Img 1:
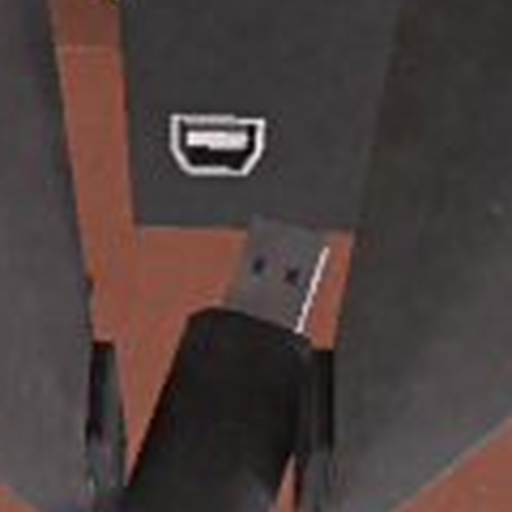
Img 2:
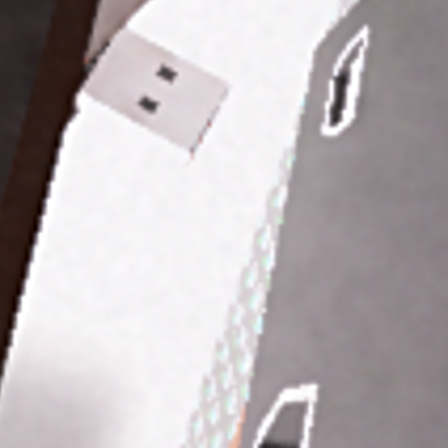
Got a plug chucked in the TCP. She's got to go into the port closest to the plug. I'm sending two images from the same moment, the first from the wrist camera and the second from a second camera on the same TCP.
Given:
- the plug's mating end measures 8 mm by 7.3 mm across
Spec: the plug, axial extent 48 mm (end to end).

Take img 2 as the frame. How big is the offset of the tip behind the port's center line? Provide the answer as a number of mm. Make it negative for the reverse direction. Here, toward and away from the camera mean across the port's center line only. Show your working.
Img 2: tip at (207, 131), port at (344, 86)
Img 1: tip at (289, 241), port at (216, 145)
Let g be the gap along the axis, d the offset away from img 2's camera, and s the offset downward in img 2
s ≈ 7.5 mm
In img 2 it looks 10.8 mm out along the axis: 0.97 g + 0.24 d - 0.01 s = 10.8
In img 1 it looks 9.2 mm out along the axis: 0.78 g + 0.59 d + 0.22 s = 9.2
Solving: g = 12.0 mm, d = -3.0 mm
Answer: -3.0

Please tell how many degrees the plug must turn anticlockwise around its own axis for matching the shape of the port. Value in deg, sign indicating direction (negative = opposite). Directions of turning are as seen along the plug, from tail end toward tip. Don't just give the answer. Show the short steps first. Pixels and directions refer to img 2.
Across its tip, its midline runs from (186, 166) to (226, 97)
Matched to the port, that would run from (186, 166) to (226, 97)
So it's rolled about 0°
Answer: 0

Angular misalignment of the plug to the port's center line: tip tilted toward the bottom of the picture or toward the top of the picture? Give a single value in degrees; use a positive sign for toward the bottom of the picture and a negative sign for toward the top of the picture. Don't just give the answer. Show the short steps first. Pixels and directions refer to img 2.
Tip at (207, 131)
10 mm back along its center line: (114, 80)
If it were straight, that would be at (104, 103)
The difference has a component of 24.5 px toward the top of the picture
At about 10.38 px/mm, that's 24.5 / 10.38 = 2.4 mm
Its tail end leans asin(2.4 / 10) = 14° that way, so its tip points toward the bottom of the picture
Answer: +14
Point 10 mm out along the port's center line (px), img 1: (214, 223)
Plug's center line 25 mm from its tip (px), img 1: (215, 454)
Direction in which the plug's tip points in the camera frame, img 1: [0.32, -0.92, 0.24]
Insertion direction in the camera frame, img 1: [0.03, -0.94, 0.34]
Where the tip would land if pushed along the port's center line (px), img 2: (330, 164)
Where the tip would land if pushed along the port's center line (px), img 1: (290, 147)
